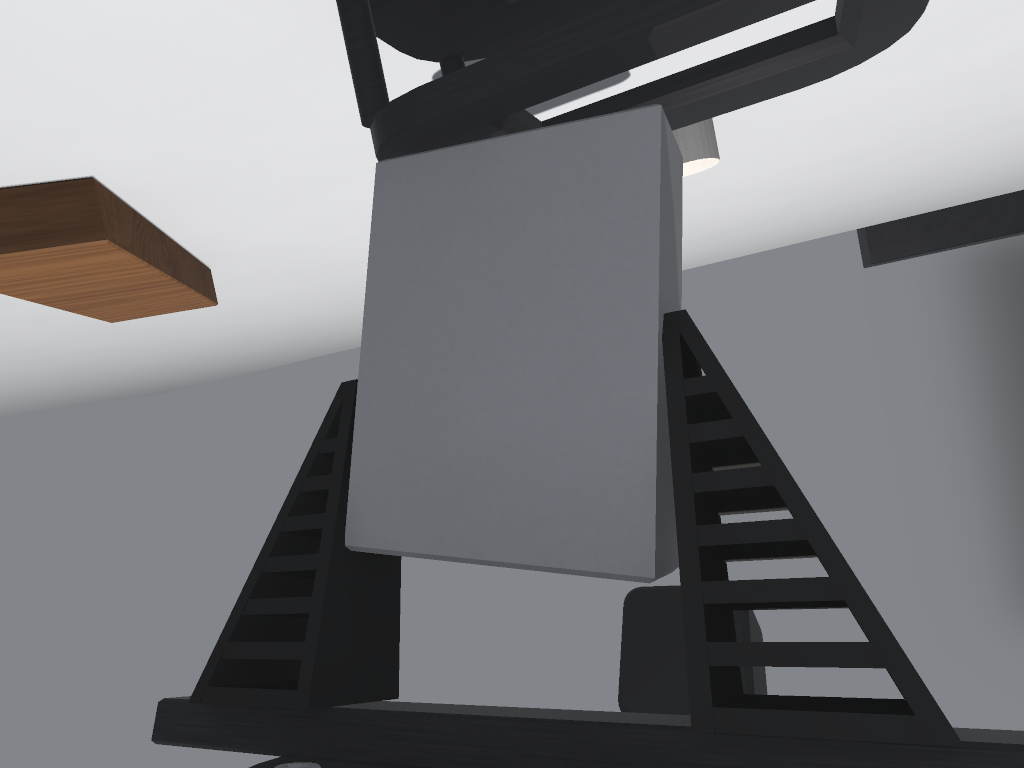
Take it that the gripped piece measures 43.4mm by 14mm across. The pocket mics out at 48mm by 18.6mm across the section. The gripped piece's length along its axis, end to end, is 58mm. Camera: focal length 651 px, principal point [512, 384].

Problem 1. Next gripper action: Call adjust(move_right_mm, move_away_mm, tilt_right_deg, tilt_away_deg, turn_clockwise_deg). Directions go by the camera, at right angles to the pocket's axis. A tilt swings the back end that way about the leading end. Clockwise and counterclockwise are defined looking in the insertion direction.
adjust(23.0, 7.9, 11, 14, 1)
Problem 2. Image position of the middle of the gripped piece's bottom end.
[524, 155]
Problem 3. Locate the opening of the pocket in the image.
[670, 85]
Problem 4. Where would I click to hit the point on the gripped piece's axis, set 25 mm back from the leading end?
[517, 320]
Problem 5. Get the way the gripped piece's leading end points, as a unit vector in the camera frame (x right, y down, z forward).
[0.05, -0.99, 0.15]
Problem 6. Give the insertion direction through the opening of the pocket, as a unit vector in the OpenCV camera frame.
[-0.20, -0.98, -0.04]
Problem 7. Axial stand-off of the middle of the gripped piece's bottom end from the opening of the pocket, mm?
6.9 mm
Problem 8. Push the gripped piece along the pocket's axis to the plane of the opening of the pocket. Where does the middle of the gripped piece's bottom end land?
[515, 109]
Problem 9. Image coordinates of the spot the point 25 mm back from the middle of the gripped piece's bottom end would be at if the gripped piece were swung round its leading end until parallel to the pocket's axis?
[557, 322]
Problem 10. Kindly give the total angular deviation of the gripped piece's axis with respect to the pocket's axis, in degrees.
17.7
